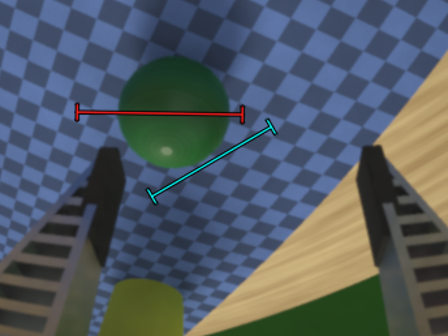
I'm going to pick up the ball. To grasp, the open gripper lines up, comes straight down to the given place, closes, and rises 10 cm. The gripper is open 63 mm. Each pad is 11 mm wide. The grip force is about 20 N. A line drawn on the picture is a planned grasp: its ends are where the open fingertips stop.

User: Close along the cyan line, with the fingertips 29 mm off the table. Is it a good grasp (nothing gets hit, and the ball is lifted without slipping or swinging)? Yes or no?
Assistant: No
